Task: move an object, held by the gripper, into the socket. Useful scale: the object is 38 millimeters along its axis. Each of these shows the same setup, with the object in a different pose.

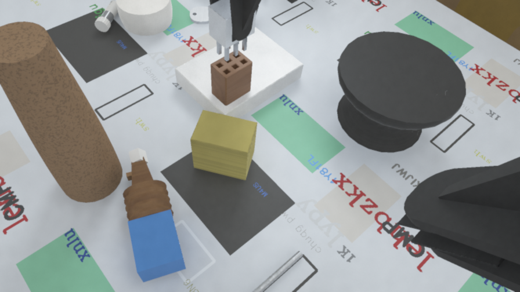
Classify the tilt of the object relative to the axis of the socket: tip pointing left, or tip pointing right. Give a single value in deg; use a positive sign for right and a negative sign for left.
0

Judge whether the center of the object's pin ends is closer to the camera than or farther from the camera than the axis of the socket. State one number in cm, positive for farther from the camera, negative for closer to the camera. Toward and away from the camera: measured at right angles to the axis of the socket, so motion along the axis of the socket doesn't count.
0.00

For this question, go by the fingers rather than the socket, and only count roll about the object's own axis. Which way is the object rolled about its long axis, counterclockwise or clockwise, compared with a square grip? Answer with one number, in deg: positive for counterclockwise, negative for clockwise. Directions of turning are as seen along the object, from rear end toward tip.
0

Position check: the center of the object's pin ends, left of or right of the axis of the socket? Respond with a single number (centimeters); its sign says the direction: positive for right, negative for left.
0.00

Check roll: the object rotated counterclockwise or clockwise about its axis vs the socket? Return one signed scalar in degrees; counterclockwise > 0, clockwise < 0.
0

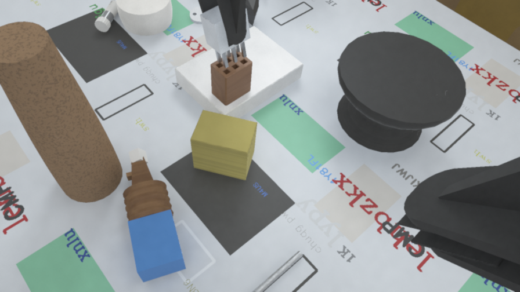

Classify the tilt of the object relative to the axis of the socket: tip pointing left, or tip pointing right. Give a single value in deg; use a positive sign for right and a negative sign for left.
10

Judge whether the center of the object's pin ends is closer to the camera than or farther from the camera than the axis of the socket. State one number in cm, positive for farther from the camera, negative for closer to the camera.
0.02

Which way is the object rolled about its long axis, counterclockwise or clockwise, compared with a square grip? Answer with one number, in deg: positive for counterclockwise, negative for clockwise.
-5

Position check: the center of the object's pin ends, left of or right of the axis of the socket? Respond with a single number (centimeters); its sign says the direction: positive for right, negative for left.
0.03

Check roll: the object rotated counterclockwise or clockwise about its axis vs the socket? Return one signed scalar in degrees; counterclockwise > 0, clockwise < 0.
-4

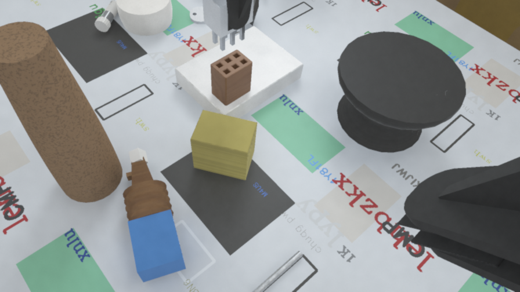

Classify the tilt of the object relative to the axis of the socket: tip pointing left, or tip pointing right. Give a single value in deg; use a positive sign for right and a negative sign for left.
1

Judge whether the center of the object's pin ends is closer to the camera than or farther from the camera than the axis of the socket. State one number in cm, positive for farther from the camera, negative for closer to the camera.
-0.59

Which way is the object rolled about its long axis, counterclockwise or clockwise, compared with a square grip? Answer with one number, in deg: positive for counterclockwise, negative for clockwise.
0

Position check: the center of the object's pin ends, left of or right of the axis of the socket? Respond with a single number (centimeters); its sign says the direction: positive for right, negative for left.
-0.22

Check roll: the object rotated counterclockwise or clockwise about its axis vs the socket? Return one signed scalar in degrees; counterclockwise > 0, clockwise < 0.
-2

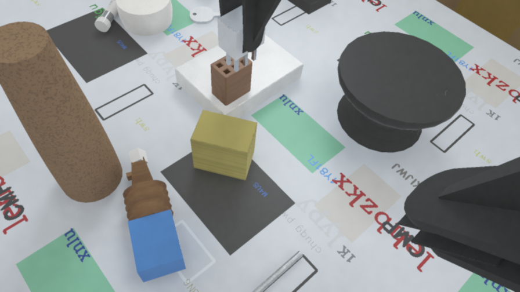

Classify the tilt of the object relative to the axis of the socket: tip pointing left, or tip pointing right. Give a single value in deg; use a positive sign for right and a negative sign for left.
1

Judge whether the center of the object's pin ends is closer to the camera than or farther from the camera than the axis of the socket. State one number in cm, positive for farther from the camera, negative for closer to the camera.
-0.82

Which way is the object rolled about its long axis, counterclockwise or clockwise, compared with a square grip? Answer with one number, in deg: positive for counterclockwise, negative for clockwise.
0

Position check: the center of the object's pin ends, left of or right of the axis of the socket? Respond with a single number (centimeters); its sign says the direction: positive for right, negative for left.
0.67

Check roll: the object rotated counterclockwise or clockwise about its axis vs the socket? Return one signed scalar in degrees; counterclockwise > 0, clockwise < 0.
0

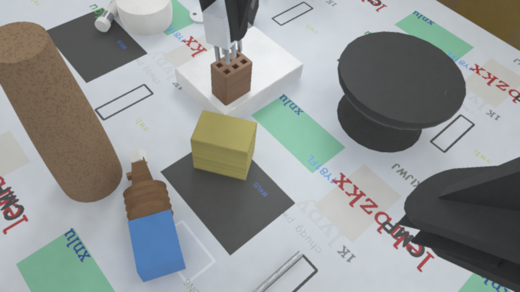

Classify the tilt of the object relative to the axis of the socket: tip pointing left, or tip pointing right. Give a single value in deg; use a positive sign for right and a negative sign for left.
5

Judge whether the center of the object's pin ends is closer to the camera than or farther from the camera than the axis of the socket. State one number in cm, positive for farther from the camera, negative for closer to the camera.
-0.17

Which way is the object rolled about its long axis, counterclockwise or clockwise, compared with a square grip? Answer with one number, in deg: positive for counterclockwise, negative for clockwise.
9

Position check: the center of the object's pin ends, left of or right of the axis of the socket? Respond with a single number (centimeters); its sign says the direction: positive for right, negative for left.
-0.17

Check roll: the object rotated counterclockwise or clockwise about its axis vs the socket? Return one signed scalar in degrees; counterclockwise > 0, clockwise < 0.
18

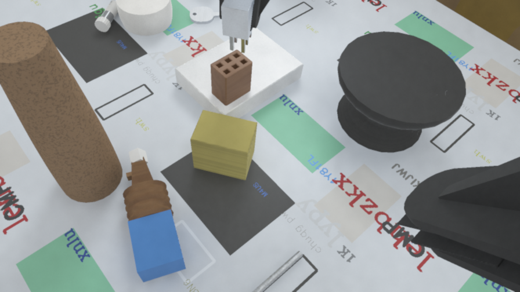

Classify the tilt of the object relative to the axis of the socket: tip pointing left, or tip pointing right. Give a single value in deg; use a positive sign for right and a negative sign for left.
2

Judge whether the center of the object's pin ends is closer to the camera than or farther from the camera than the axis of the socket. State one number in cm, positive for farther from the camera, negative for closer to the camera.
0.48

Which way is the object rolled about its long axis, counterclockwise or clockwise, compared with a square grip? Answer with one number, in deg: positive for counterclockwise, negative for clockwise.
0

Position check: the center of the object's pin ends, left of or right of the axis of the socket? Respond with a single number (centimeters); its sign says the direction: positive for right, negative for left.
0.63

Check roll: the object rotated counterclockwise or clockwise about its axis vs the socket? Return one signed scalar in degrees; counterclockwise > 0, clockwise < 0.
32

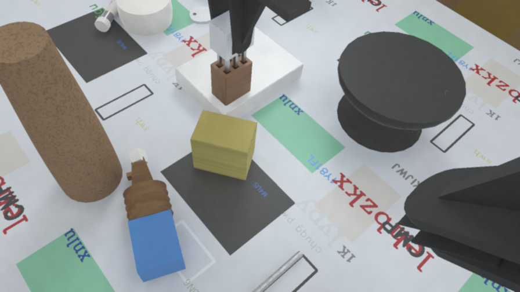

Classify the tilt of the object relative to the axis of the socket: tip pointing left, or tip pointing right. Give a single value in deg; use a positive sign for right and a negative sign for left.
0

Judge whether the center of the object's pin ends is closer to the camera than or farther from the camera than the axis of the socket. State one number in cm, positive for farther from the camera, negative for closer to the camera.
0.01

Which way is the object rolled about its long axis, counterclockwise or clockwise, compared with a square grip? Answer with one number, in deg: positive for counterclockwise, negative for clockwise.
3

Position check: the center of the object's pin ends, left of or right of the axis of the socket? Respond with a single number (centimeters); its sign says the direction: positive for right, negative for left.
0.01

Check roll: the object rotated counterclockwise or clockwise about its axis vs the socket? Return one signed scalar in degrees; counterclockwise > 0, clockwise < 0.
2

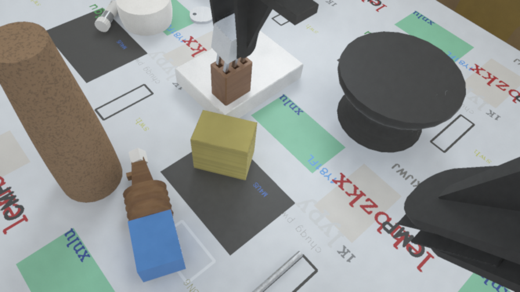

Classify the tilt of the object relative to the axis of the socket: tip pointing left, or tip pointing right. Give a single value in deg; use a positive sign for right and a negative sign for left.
-7

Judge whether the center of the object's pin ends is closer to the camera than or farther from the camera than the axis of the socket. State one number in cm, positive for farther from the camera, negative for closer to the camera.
-0.17

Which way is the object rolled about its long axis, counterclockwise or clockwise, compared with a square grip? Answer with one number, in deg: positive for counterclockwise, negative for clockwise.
0

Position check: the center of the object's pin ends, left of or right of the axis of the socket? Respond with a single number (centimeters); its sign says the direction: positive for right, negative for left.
-0.08

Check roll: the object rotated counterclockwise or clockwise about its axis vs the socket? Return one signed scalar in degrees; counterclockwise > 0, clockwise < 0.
0
